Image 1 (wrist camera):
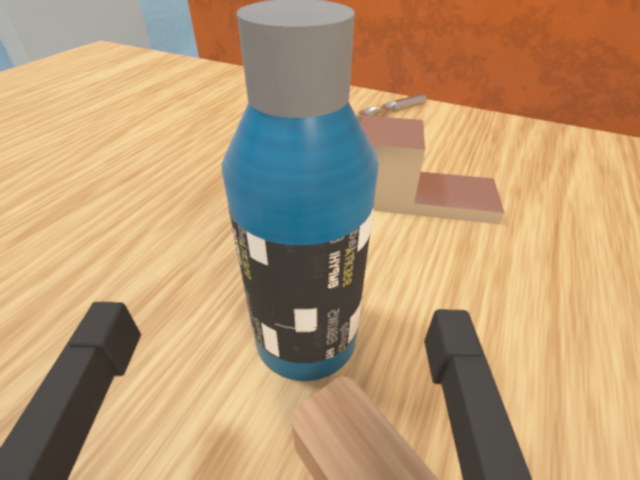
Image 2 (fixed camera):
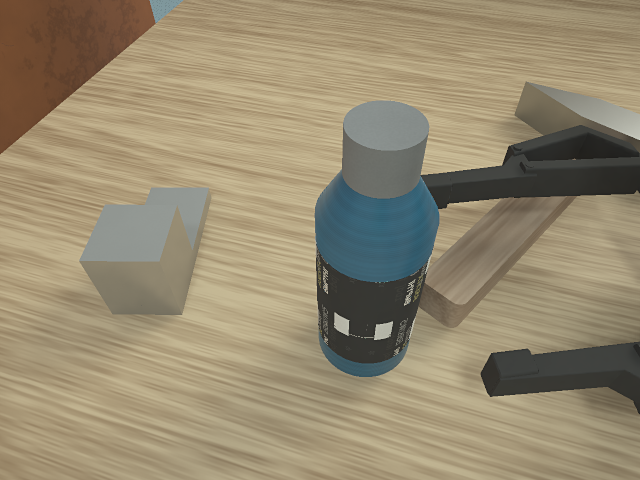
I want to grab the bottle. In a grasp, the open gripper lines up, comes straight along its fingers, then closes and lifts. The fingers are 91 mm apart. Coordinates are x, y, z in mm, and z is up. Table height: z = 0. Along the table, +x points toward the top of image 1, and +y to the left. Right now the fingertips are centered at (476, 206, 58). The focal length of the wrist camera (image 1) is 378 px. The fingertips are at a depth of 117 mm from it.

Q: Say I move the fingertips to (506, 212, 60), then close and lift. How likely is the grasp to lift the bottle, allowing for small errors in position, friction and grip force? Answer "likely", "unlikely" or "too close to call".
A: too close to call

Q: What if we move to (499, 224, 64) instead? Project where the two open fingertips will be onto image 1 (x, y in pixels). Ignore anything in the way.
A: (102, 253) and (367, 259)

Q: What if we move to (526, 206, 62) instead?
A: (175, 210) and (404, 214)

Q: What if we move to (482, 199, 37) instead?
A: (178, 339) and (433, 345)

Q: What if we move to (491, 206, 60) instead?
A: (148, 279) and (419, 285)
